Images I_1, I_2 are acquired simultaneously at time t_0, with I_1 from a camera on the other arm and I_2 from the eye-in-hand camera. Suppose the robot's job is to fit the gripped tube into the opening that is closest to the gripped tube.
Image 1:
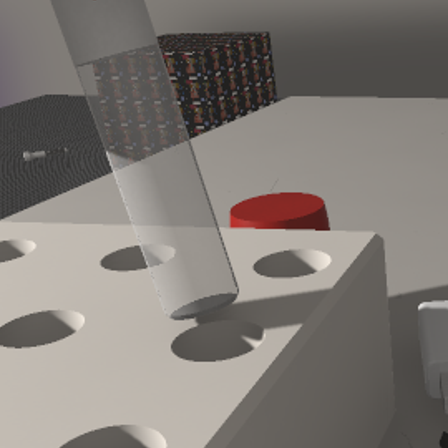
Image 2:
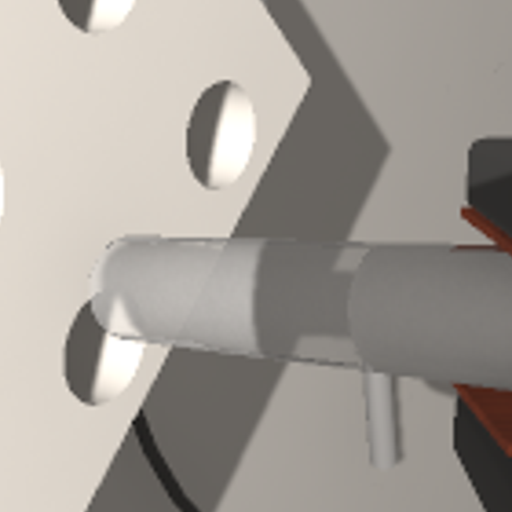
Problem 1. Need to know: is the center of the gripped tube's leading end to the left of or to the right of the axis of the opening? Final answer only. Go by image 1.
Left

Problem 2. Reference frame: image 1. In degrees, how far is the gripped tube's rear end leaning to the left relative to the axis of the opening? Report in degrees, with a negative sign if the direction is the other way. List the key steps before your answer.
Tip at (203, 306)
30 mm back along its center line: (143, 132)
If it were straight, that would be at (173, 129)
The difference has a component of 30.5 px to the left
At about 6.5 px/mm, that's 30.5 / 6.5 = 4.7 mm
Its rear end leans asin(4.7 / 30) = 9° that way, so its tip points to the right
So: 9

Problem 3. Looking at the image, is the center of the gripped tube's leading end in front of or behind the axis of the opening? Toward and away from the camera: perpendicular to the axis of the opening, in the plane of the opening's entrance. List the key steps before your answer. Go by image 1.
Image 1: tip at (203, 306), opening at (218, 340)
Image 2: tip at (125, 287), opening at (105, 346)
Let g be the gap along the axis, d the offset away from image 1's camera, and s the offset to the right in image 1
s ≈ -1.4 mm
In image 1 it looks 6.1 mm out along the axis: 0.91 g + 0.42 d = 6.1
In image 2 it looks -7.9 mm across the axis (down is positive): -0.98 d - 0.21 s = -7.9
Solving: g = 2.8 mm, d = 8.4 mm
So: Behind

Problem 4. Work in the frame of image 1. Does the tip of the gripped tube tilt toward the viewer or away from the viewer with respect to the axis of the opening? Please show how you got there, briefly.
If it were straight, the gripped tube would be seen about 67° from end-on
It's seen about 76° from end-on
Its rear end leans 76 - 67 = 9° away from the viewer, so its tip points toward the viewer
So: Toward
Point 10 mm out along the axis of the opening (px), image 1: (208, 283)
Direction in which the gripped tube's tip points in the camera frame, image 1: [0.25, 0.90, 0.34]
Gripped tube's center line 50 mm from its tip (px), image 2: (458, 313)
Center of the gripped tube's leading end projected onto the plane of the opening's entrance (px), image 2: (109, 283)
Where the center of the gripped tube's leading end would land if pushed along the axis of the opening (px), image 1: (206, 321)

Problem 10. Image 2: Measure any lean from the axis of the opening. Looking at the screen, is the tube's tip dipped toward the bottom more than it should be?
Yes
